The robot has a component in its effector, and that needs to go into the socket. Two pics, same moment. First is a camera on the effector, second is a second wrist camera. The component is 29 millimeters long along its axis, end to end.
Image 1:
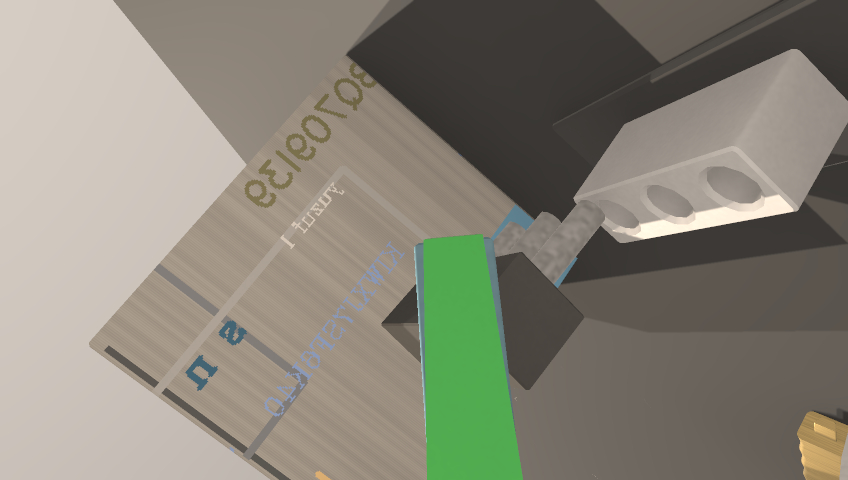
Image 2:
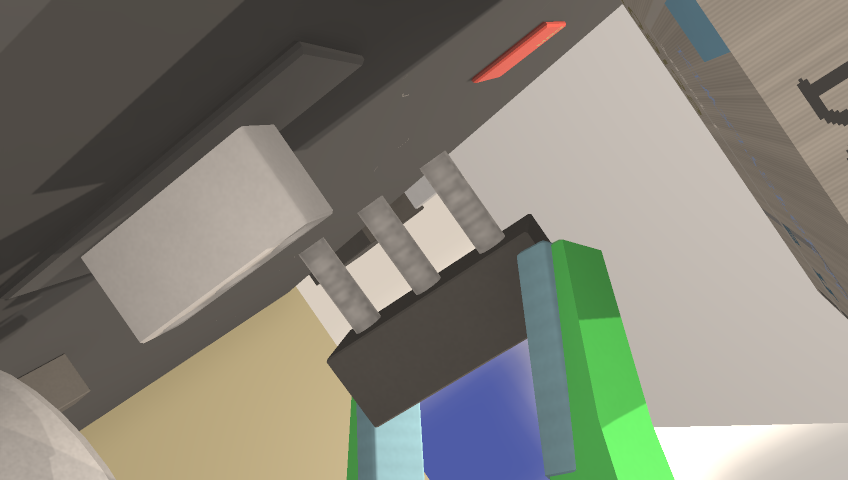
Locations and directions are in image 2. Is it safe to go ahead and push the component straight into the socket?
Not yet. Swing the component's back end 4.3° towards the camera, pivoting on its leading end. Move the component 23.2 mm left and 6.2 mm away from the camera. Then guide it straight in.
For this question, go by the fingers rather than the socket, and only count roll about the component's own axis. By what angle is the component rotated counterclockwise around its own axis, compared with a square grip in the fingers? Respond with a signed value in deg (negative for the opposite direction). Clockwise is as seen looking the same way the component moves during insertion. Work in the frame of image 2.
-29.6
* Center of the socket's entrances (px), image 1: [667, 205]
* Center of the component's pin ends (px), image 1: [551, 221]
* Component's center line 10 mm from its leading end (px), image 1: [516, 264]
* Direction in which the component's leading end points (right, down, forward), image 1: [0.63, -0.71, 0.31]
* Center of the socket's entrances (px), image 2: [237, 278]
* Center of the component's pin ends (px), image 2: [369, 204]
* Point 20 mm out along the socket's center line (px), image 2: [310, 383]
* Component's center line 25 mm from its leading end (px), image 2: [463, 334]
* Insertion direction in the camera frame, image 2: [-0.57, -0.82, -0.01]
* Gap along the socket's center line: 2.3 mm
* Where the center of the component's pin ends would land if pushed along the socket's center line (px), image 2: [361, 191]
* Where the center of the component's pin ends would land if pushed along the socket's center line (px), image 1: [558, 211]
